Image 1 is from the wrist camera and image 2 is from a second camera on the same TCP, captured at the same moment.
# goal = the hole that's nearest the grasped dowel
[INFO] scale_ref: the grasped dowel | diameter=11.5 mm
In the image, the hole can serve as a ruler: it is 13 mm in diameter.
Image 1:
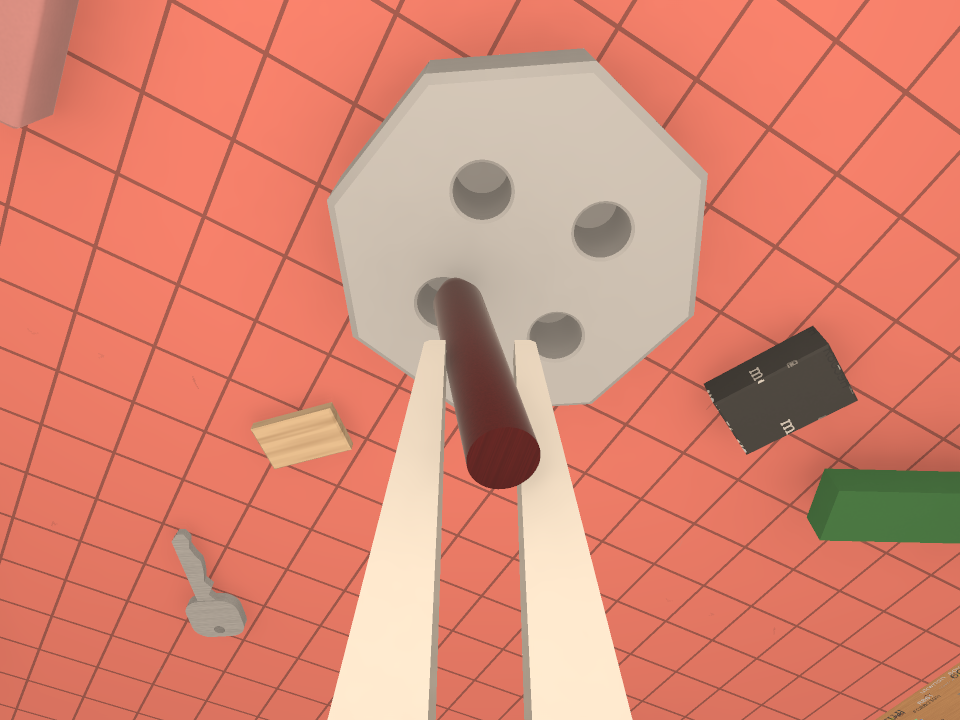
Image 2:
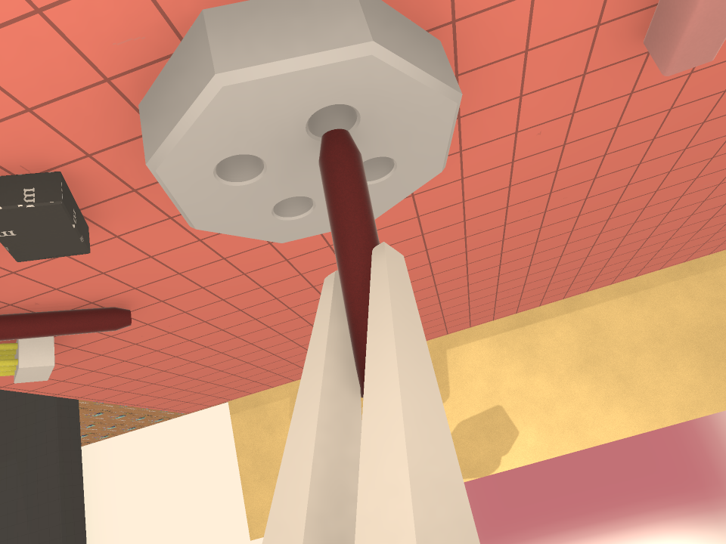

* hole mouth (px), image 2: (333, 123)

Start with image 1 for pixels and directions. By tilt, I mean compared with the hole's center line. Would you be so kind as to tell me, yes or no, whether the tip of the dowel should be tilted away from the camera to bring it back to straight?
No

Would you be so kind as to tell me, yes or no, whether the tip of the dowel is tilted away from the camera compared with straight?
Yes
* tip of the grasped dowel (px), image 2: (335, 136)
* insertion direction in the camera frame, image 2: [-0.25, -0.90, 0.36]
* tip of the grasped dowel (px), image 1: (455, 292)

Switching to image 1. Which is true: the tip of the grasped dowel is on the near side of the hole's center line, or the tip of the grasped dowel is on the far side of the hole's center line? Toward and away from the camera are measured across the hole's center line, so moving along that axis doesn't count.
near side

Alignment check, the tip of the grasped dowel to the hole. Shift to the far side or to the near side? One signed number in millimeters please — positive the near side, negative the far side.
-3.7
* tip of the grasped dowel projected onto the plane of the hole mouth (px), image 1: (455, 291)

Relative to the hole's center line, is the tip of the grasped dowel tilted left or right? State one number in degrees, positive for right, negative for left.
-7.7
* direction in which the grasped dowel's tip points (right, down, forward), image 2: [-0.18, -0.95, 0.24]
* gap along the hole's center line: 0.7 mm
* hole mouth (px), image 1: (443, 304)
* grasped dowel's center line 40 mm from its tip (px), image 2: (363, 281)
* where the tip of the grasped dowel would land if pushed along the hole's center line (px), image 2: (335, 134)
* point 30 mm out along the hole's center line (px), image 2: (362, 224)
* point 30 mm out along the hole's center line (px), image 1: (437, 370)
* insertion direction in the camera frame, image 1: [0.00, -0.52, 0.86]

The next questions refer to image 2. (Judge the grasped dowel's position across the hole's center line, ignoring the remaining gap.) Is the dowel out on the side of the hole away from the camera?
Yes
